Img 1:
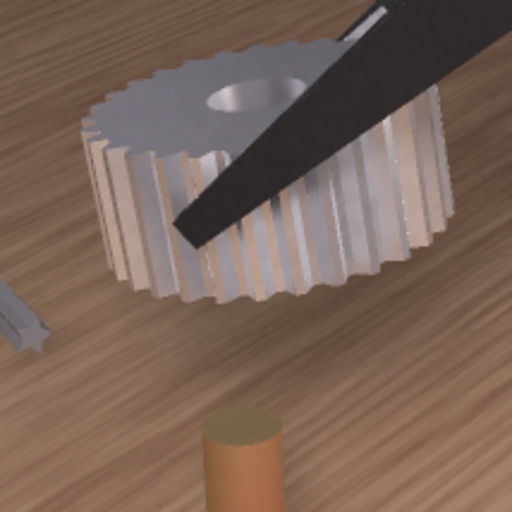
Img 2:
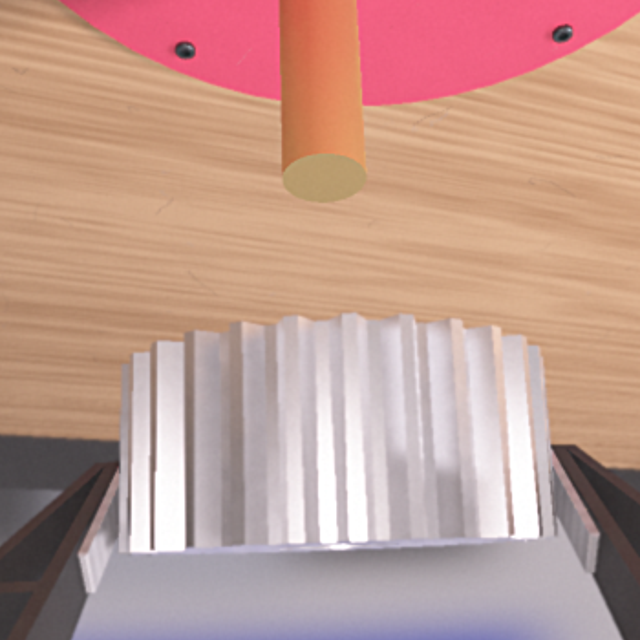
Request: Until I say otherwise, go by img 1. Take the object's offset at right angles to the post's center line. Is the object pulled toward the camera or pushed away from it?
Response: pulled

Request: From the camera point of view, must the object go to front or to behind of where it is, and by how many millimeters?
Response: To behind, 3 mm

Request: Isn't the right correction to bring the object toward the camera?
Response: No

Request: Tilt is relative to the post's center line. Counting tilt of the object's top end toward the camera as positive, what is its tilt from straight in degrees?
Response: -2.5°

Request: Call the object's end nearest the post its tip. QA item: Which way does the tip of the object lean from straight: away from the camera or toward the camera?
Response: The tip leans 2.5° toward the camera.

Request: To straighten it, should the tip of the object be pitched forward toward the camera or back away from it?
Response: The tip should be pitched back away from the camera.

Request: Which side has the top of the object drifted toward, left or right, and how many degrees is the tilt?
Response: Left, 7.1°

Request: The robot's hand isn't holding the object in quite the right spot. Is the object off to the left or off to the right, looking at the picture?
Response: It's off to the right.

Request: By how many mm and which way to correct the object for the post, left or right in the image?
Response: 7 mm left
